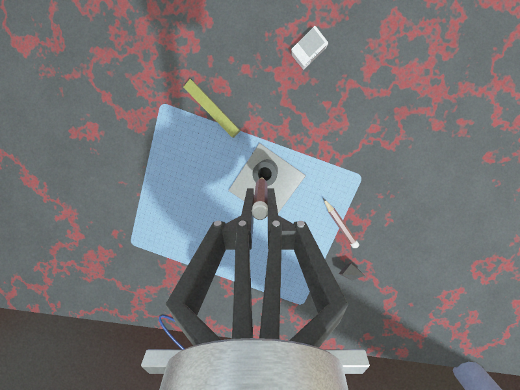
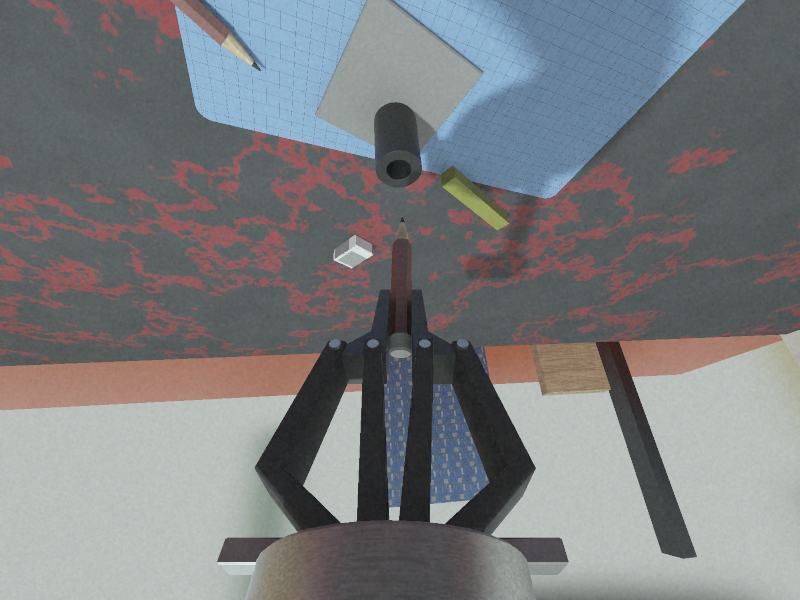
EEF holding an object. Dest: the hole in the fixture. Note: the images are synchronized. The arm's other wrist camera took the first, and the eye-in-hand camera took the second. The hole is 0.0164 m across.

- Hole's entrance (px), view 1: (264, 174)
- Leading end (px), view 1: (262, 177)
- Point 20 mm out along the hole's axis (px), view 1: (263, 176)
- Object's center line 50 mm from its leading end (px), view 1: (261, 193)
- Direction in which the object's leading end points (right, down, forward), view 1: [0.00, -0.35, 0.94]
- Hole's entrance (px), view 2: (398, 170)
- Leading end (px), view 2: (402, 217)
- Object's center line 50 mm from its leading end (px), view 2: (401, 283)
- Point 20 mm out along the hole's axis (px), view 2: (400, 193)
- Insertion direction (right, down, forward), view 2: [-0.07, -0.89, 0.44]
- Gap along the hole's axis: 39 mm
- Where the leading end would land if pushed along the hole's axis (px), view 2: (398, 172)
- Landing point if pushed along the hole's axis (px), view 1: (264, 173)

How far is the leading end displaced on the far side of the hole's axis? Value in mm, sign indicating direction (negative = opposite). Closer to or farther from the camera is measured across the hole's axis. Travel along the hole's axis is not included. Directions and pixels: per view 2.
1

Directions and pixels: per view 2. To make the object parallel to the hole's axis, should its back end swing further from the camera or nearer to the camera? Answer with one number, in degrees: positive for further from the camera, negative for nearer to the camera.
7

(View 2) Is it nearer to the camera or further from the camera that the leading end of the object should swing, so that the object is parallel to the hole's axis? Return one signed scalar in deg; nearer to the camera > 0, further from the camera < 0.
7

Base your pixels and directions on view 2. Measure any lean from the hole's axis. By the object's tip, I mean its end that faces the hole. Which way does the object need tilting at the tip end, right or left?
Left

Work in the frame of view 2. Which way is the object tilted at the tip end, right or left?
Right

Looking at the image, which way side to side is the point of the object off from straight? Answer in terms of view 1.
Left

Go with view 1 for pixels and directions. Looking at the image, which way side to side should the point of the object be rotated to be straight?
Right
